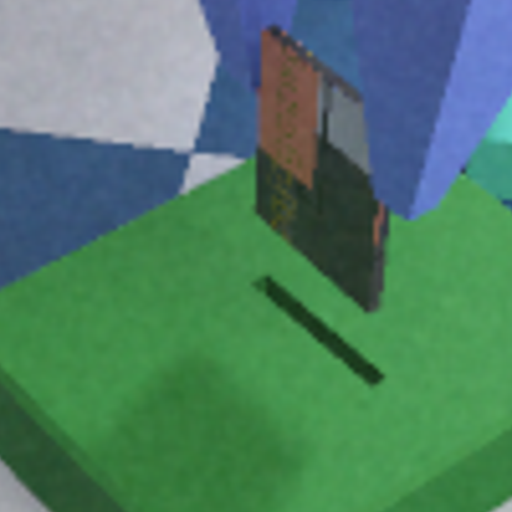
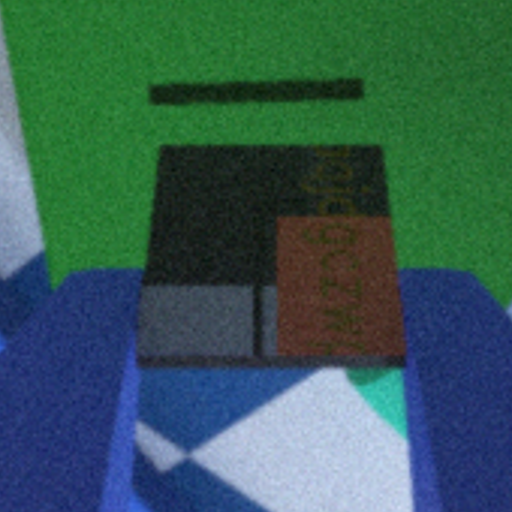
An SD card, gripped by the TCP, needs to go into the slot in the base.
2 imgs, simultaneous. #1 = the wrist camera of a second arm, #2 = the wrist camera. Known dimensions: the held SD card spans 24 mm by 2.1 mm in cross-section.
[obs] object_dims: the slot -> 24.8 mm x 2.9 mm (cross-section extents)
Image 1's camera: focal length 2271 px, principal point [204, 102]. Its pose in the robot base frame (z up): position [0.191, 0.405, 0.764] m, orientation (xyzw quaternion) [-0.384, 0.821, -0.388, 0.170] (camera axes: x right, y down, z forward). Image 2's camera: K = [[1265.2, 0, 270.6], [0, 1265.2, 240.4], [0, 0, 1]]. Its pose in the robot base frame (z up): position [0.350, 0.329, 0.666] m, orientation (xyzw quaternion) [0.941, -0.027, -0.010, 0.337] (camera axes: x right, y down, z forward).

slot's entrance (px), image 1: [317, 329]
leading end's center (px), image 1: [316, 260]
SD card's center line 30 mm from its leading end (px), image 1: [328, 86]
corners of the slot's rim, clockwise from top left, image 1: [250, 283], [267, 273], [387, 377], [371, 387]
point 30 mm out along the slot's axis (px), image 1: [329, 163]
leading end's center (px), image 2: [271, 151]
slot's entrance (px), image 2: [256, 92]
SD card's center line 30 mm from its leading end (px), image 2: [271, 346]
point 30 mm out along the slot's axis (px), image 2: [253, 261]
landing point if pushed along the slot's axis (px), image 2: [271, 94]
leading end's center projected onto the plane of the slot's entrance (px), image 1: [312, 320]
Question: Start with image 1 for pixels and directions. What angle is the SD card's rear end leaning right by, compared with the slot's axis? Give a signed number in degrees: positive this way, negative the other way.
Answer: 0
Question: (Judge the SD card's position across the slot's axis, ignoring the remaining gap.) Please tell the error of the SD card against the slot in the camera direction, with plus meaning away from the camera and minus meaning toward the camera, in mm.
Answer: +1.5 mm
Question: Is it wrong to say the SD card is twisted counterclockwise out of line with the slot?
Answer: Yes
